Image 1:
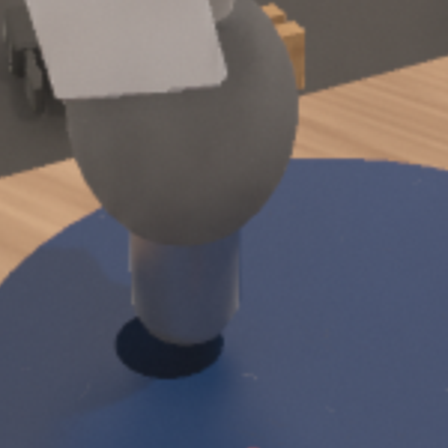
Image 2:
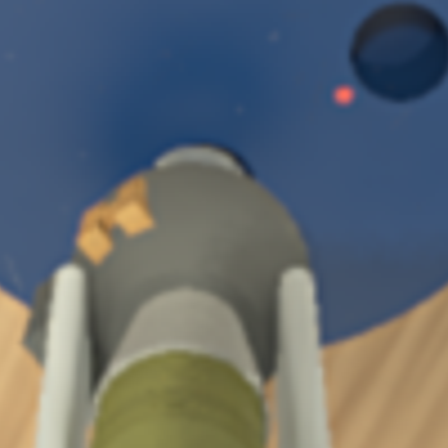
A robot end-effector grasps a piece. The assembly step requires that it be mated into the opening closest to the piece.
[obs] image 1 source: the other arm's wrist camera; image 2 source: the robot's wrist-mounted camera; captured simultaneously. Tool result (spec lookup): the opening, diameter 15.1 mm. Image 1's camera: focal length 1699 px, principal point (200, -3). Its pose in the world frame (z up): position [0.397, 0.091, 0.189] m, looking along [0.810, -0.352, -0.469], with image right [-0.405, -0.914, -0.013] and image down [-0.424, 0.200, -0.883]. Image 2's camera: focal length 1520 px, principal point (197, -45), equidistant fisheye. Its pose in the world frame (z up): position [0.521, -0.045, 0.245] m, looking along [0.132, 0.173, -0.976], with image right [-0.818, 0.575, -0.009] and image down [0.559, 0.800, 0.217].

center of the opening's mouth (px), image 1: (169, 342)
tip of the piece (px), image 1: (186, 317)
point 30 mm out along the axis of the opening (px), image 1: (164, 161)
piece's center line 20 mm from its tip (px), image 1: (184, 196)
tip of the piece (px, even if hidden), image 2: (196, 187)
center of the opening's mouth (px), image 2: (205, 192)
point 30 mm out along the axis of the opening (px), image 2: (204, 277)
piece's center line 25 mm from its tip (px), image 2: (192, 257)
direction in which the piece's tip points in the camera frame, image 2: [0.02, -0.22, 0.98]
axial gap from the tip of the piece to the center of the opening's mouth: 4 mm
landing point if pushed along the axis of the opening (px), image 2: (197, 178)
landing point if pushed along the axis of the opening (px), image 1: (186, 338)
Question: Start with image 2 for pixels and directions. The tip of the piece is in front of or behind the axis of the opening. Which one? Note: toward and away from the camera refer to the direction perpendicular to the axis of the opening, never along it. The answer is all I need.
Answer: in front
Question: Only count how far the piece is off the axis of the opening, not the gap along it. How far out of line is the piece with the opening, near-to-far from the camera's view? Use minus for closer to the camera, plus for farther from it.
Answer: -2 mm
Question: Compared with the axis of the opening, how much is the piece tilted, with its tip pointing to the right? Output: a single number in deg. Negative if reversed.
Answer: 1
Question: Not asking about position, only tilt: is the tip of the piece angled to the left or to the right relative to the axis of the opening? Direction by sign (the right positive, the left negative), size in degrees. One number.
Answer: 1
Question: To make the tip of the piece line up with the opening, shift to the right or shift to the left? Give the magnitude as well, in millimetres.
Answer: 1 mm right
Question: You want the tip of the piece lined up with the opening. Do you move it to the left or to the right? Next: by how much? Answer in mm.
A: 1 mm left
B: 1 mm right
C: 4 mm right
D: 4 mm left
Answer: B
